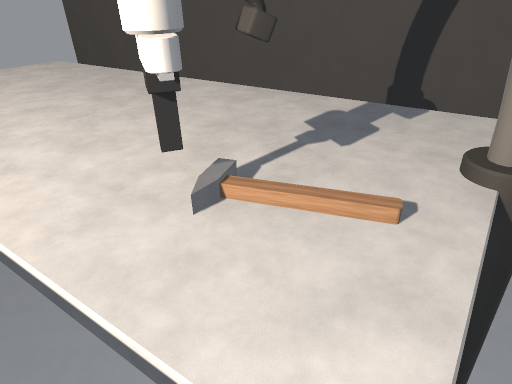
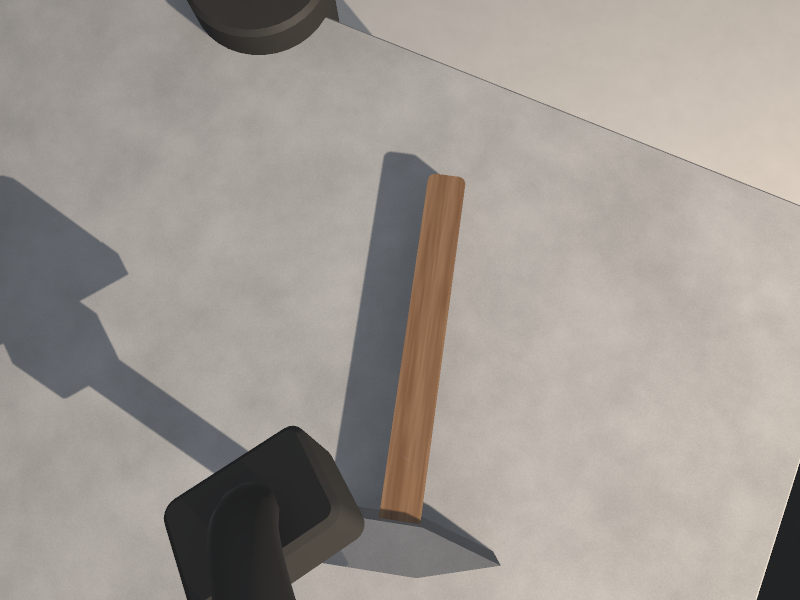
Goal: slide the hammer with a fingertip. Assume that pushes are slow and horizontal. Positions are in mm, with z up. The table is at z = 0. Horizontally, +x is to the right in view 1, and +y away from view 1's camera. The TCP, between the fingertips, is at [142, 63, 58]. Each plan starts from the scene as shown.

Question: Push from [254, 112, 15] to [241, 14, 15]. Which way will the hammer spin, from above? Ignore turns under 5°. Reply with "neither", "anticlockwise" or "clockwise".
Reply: clockwise

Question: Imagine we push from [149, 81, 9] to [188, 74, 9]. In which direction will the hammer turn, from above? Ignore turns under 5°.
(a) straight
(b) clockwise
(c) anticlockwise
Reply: a

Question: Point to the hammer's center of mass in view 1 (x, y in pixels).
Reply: [225, 183]

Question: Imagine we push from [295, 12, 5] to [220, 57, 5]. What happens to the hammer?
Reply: It slides, and turns counterclockwise by about 15° (seen from above).

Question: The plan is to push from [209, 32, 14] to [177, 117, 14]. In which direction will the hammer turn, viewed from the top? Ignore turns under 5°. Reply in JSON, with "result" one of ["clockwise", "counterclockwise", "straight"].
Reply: {"result": "counterclockwise"}

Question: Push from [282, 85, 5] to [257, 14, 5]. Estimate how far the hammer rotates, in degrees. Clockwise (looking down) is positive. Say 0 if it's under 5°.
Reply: 32

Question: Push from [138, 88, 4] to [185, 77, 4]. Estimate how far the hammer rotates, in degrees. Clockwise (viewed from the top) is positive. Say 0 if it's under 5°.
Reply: 0
